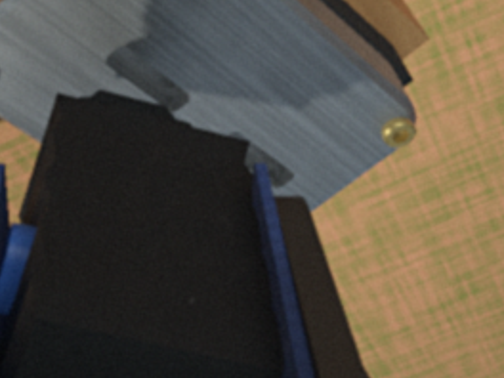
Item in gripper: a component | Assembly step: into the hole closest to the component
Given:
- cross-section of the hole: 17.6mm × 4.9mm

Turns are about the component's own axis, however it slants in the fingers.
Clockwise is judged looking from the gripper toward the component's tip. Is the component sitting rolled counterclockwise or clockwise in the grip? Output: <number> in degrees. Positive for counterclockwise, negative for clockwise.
-17
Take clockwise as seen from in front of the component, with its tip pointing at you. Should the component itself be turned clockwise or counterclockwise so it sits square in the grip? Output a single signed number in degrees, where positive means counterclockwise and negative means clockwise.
-17
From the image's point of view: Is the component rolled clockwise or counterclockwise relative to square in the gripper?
Clockwise
